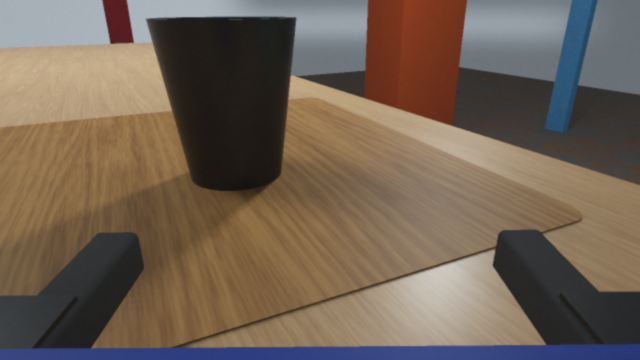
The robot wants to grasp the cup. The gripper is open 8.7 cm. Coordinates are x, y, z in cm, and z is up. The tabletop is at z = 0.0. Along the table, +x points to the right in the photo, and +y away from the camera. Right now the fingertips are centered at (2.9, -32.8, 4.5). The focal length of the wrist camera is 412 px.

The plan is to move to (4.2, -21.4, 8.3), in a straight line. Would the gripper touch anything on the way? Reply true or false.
false
